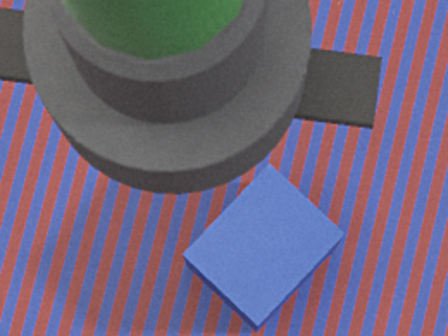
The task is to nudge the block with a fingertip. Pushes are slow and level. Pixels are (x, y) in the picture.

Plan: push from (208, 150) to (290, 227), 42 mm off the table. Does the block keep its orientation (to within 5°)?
No
